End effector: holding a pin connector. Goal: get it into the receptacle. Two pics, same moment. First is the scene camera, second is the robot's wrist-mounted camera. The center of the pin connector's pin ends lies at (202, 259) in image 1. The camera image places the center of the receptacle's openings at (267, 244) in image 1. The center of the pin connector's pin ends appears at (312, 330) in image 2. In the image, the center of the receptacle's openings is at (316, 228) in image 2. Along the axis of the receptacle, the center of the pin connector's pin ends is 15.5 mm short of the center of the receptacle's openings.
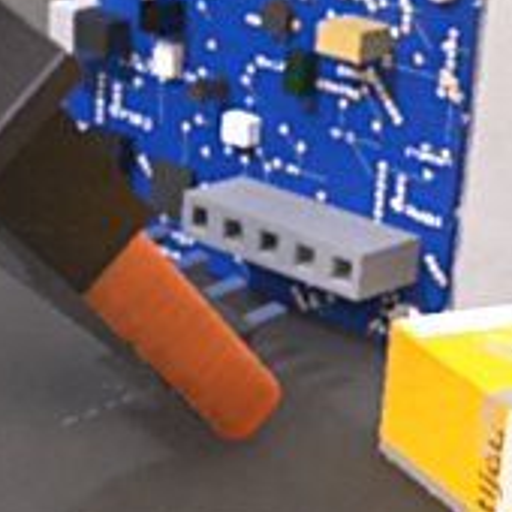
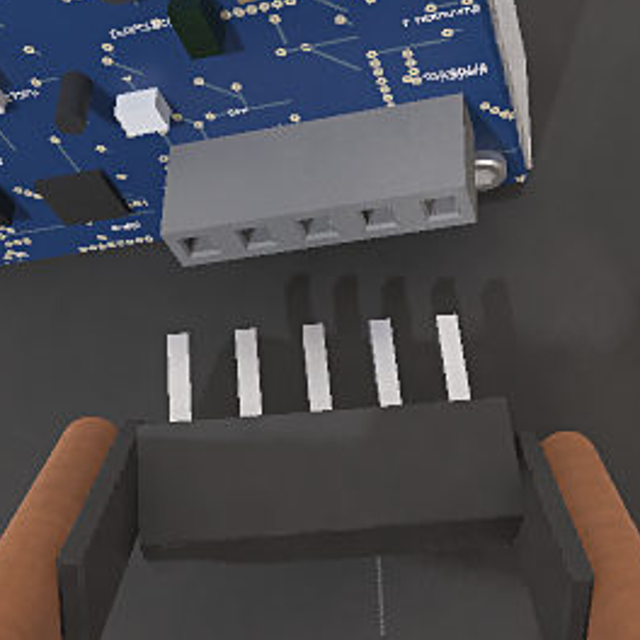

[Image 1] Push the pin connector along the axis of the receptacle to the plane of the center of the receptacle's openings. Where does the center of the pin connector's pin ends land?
(270, 239)

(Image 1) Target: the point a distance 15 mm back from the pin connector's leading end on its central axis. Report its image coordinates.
(142, 283)

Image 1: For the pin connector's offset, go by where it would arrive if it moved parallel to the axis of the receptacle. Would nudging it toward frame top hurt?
Yes

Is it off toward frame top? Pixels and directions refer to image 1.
Yes

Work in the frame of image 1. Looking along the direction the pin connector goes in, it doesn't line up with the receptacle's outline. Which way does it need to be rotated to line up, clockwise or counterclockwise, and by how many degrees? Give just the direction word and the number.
counterclockwise 17.6

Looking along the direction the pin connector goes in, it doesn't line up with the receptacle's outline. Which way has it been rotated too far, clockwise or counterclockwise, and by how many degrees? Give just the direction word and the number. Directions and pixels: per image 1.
clockwise 17.6

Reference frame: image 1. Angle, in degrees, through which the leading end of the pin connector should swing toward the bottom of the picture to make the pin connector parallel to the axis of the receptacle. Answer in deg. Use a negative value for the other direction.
+3.5

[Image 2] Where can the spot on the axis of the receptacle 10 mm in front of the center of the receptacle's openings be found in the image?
(313, 295)

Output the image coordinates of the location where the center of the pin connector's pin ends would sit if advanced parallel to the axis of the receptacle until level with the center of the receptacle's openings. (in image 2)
(316, 223)

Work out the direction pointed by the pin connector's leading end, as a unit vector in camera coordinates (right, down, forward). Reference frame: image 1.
[0.67, -0.33, 0.66]

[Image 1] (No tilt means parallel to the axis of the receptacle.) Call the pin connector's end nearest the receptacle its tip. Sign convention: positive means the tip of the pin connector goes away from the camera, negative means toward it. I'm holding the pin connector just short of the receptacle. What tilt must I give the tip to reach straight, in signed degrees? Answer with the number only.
-6.1

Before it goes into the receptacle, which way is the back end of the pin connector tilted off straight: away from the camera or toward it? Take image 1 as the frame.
The back end is tilted 6.1° toward the camera.

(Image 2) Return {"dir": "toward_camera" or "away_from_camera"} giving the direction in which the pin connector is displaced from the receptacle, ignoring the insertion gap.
{"dir": "toward_camera"}

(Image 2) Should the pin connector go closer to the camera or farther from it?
Farther
